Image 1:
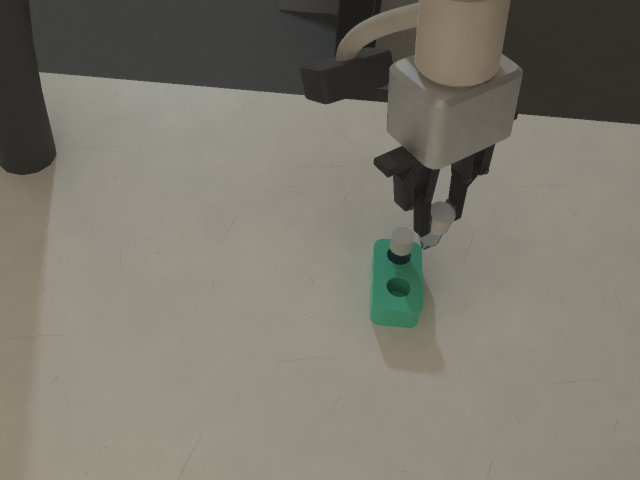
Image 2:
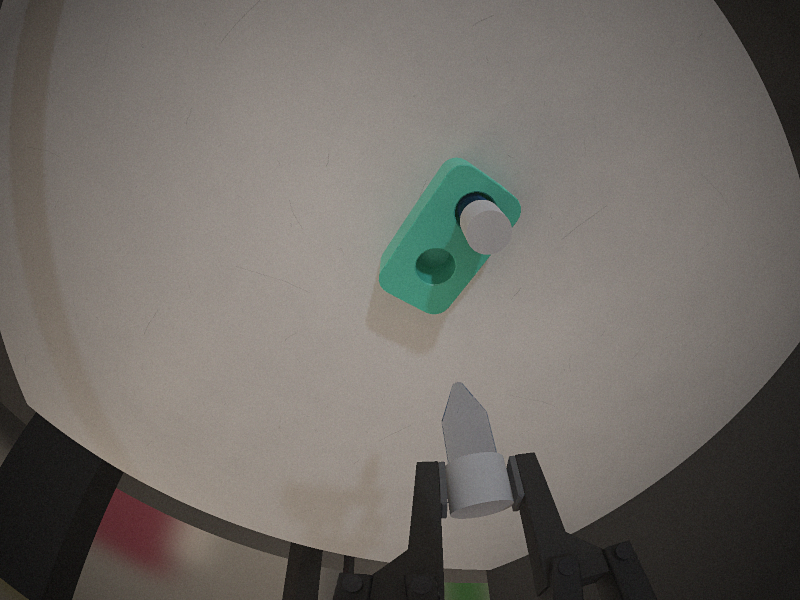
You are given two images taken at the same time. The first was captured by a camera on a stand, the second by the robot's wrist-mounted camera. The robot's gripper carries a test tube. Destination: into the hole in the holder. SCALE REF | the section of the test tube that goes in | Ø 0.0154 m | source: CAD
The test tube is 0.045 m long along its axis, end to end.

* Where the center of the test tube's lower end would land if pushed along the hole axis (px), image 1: (410, 298)

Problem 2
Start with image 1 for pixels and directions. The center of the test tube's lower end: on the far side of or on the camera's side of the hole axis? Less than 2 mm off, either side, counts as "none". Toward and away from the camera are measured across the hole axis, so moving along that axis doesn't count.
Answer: Camera's side

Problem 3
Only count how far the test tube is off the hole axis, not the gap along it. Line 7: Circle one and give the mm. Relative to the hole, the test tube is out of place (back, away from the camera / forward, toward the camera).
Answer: Forward, toward the camera, 8.1 mm
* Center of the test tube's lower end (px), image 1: (423, 247)
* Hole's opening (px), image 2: (435, 267)
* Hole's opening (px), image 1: (398, 286)
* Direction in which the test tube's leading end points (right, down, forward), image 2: [-0.07, -0.64, 0.77]
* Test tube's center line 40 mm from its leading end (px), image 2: (479, 493)
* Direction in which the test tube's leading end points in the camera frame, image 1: [-0.18, 0.54, 0.82]

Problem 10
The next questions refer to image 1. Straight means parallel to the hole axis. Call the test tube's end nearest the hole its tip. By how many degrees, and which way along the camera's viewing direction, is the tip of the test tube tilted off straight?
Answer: 4° away from the camera

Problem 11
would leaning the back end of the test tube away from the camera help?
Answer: yes
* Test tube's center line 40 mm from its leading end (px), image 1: (440, 216)
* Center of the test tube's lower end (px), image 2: (457, 385)

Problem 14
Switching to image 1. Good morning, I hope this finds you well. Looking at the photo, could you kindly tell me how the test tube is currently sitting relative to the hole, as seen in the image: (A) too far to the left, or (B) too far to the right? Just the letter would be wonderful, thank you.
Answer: B

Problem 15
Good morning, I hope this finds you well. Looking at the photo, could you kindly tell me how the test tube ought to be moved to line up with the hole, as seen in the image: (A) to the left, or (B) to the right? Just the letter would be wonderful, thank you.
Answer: A
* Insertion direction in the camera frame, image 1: [-0.06, 0.63, 0.77]
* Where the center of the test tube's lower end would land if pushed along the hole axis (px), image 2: (439, 291)

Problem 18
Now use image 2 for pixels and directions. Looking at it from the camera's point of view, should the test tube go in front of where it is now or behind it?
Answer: front
